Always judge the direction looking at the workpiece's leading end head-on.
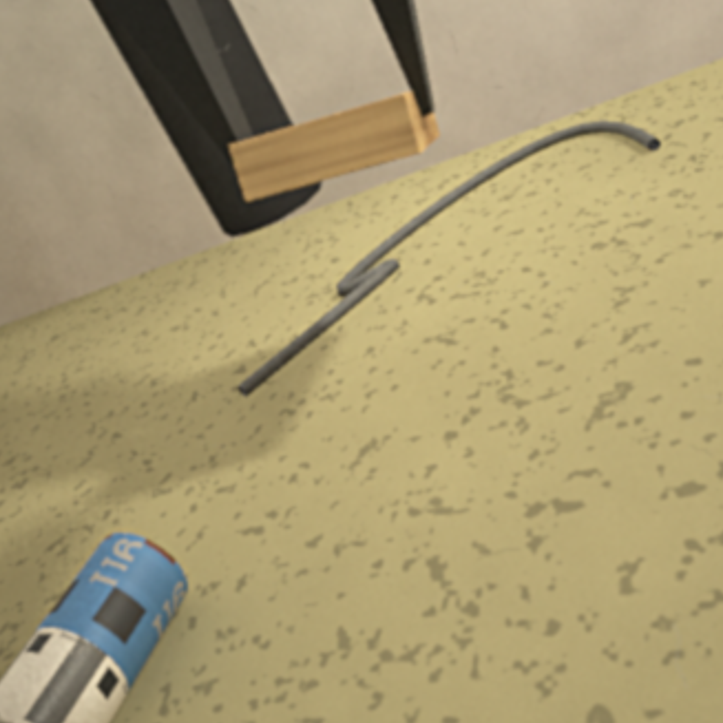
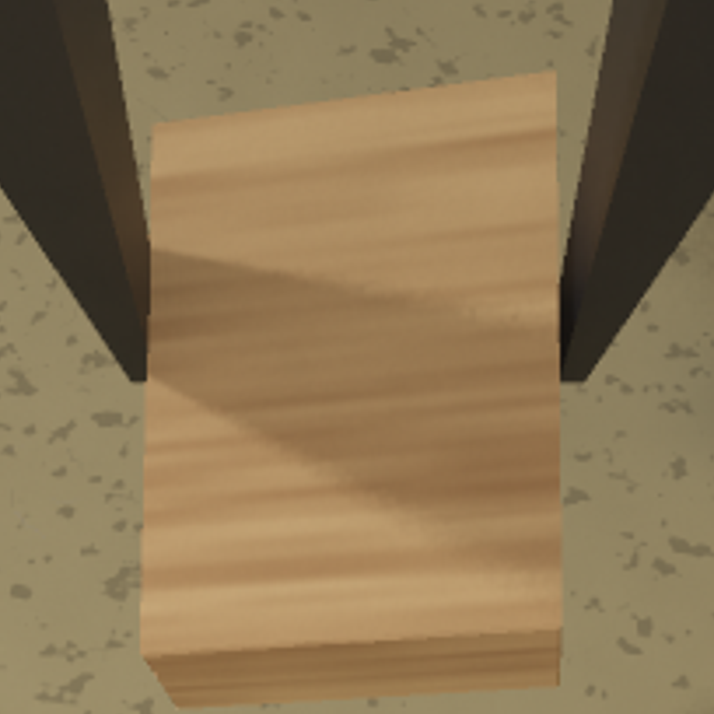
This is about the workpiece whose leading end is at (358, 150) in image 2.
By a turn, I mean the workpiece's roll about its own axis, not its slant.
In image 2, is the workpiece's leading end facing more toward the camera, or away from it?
Away
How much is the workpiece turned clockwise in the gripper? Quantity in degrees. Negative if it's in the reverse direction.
8
